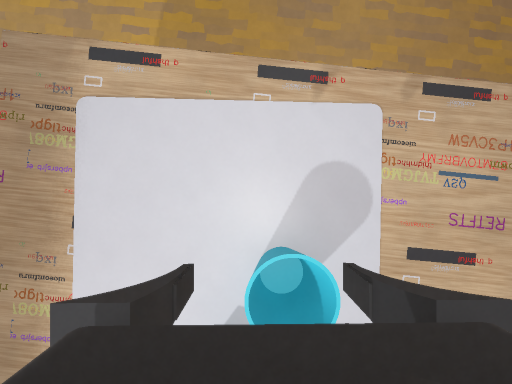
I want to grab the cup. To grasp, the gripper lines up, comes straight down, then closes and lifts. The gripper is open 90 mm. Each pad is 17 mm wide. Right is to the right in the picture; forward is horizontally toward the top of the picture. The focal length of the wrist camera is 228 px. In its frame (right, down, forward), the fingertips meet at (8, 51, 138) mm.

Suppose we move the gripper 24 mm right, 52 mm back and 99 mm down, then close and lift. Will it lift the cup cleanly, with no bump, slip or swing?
Yes

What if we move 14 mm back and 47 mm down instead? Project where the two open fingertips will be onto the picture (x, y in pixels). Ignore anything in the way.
(208, 272) and (319, 271)

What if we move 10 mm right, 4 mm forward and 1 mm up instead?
(210, 271) and (359, 270)

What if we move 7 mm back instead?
(194, 289) and (342, 288)

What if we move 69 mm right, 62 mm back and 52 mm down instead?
(293, 327) and (399, 326)

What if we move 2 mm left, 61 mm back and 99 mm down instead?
(216, 300) and (303, 299)

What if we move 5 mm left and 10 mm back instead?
(184, 293) and (333, 292)

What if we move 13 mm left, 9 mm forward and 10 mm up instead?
(166, 267) and (327, 266)

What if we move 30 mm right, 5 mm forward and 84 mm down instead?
(246, 239) and (338, 239)
